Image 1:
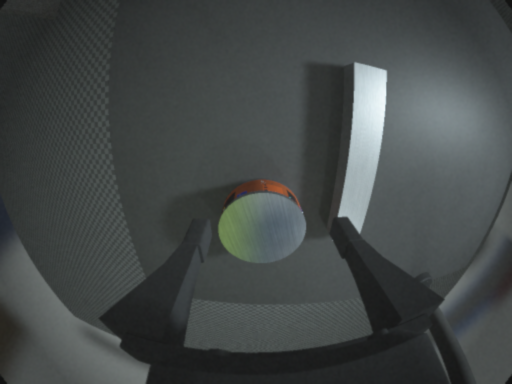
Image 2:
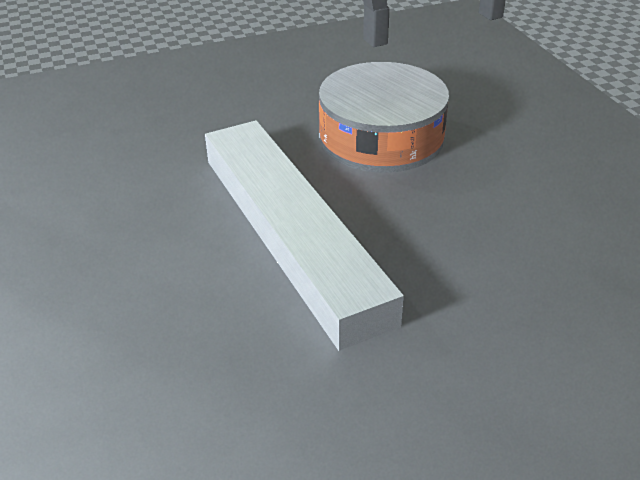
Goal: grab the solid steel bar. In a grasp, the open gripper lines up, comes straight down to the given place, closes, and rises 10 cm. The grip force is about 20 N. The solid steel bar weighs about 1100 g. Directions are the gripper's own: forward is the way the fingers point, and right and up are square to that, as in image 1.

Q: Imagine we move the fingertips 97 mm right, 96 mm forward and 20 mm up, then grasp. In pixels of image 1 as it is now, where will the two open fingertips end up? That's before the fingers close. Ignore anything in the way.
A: (329, 150) and (381, 154)

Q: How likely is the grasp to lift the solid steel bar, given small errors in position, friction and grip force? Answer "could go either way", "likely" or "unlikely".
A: likely

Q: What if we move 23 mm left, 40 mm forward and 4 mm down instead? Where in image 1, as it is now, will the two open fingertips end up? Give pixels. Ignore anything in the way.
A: (191, 198) and (280, 198)

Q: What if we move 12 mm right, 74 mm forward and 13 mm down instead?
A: (241, 190) and (313, 190)

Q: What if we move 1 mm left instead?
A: (209, 227) and (329, 226)

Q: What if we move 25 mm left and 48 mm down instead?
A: (186, 281) and (279, 283)
